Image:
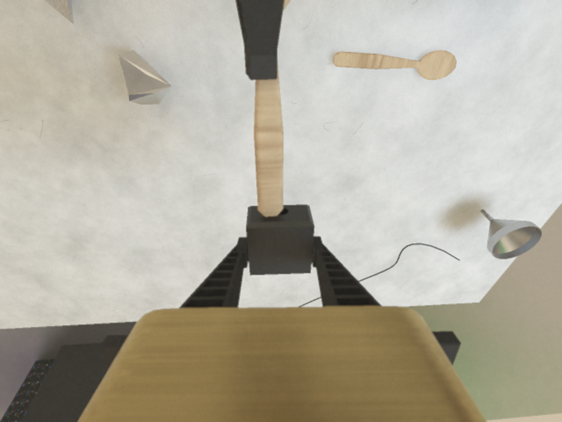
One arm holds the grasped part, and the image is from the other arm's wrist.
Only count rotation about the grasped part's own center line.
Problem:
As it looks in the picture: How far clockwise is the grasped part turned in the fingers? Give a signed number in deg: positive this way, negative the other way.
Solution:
+4
